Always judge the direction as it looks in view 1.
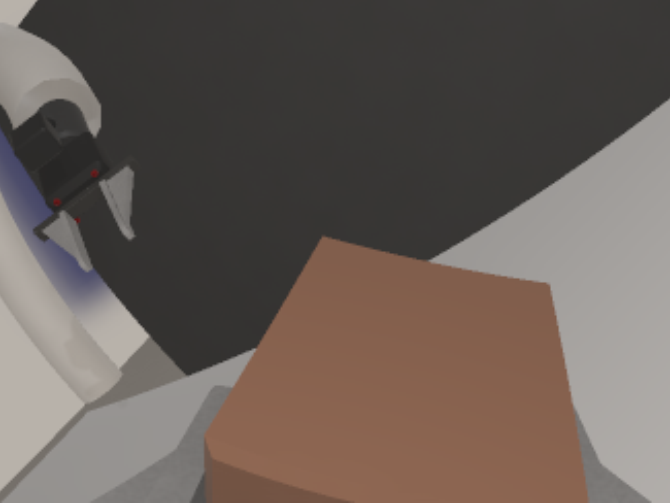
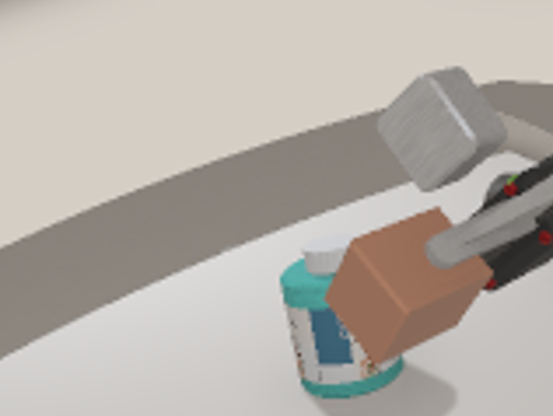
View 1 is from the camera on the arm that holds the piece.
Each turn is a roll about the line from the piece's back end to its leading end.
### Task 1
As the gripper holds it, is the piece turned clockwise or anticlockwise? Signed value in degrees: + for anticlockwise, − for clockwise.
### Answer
-10

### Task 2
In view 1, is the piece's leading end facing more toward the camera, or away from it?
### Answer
Away
